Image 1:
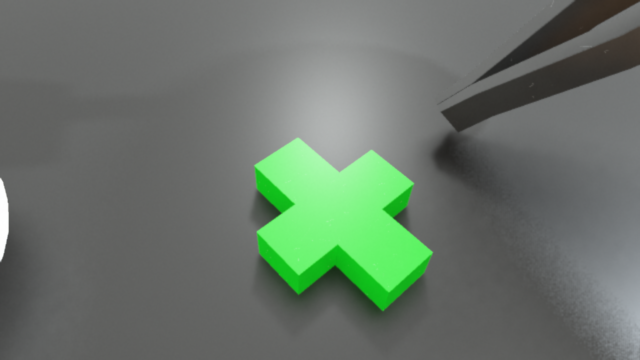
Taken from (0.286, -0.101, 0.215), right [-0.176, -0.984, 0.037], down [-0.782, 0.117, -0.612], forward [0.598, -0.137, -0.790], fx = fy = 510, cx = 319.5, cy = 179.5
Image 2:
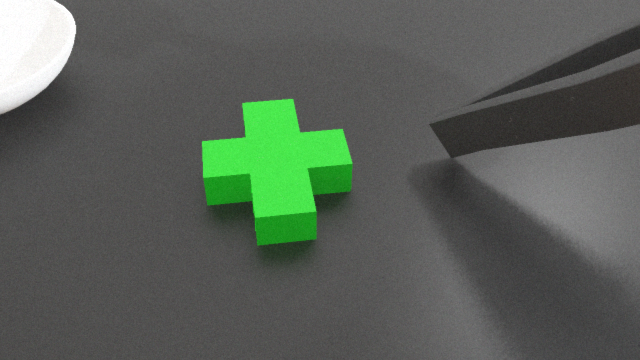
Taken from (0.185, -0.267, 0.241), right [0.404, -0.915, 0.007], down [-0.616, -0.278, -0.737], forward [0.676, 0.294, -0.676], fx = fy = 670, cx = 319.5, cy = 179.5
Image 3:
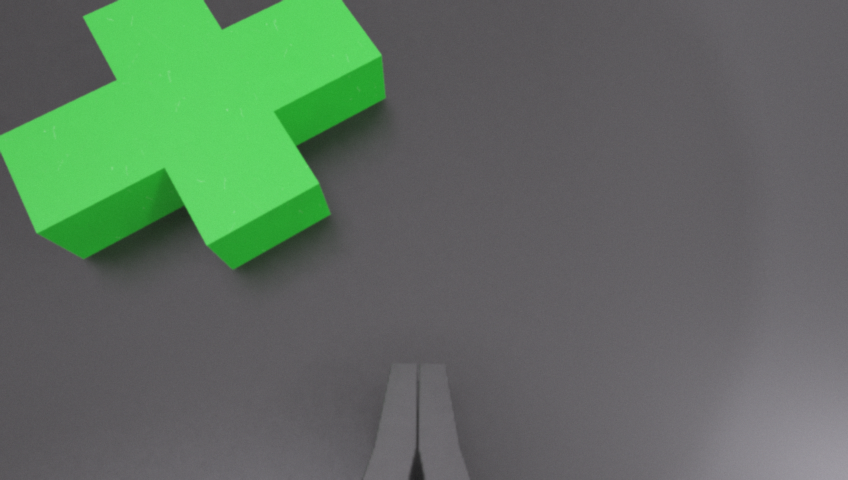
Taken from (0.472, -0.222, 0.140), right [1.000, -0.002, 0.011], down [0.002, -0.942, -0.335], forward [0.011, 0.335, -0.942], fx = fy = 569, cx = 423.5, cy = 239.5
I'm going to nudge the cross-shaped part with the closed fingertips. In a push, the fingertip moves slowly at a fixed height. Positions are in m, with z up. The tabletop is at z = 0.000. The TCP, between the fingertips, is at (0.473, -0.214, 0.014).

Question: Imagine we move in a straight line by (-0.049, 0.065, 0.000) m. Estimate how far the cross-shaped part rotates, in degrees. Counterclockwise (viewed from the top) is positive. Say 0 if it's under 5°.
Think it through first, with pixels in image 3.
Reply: The push goes from (417, 405) to (220, 135).
In image 3, it goes mostly up.
The center of mass is at (207, 116). Projected to the push's height, it's at (202, 107).
The push's line passes through the center of mass.
Pushing up, through the center of mass, slides it with almost no turn.
Answer: 0
